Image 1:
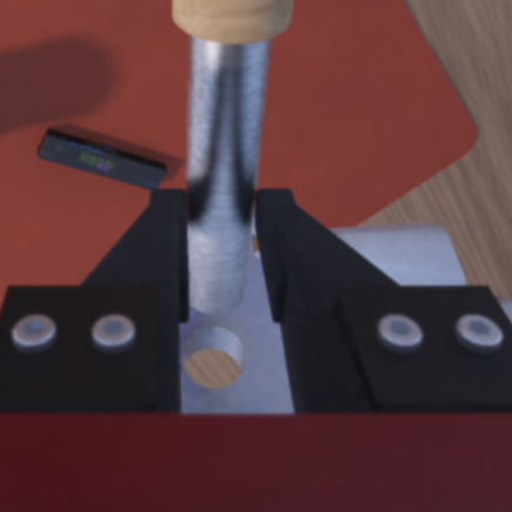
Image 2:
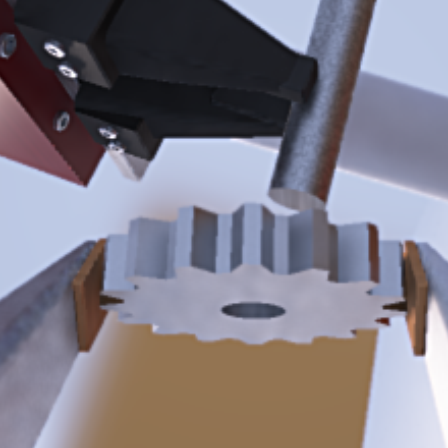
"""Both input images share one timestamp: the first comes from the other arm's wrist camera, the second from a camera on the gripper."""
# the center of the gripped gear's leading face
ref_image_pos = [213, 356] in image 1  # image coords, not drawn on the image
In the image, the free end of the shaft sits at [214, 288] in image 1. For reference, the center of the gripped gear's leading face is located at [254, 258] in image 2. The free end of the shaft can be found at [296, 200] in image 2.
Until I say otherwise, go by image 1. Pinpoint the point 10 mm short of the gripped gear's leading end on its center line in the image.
[211, 376]
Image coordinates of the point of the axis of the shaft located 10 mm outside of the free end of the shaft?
[212, 322]
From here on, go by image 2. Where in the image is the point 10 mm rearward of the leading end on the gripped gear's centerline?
[253, 308]
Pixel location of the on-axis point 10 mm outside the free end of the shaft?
[284, 246]
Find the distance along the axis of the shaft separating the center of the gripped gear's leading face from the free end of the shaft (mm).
13.7 mm
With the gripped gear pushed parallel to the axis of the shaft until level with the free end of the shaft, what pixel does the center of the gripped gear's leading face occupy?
[271, 195]
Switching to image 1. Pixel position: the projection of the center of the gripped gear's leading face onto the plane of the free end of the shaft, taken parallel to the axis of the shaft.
[216, 310]
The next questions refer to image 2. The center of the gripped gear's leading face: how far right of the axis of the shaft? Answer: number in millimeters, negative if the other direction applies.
-5.1
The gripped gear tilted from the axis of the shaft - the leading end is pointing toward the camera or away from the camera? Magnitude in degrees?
away, 3°
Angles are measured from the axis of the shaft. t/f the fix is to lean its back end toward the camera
false
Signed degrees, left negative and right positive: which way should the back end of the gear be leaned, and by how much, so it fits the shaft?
-13°
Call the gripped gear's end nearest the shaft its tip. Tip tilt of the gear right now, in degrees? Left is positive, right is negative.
+13°
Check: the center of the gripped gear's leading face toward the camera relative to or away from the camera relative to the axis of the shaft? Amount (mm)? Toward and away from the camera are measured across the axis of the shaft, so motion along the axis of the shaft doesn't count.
away, 0.8 mm
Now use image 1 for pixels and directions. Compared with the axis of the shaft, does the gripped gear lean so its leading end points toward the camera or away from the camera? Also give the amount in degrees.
toward, 13°
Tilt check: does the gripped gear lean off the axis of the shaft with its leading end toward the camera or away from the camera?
toward
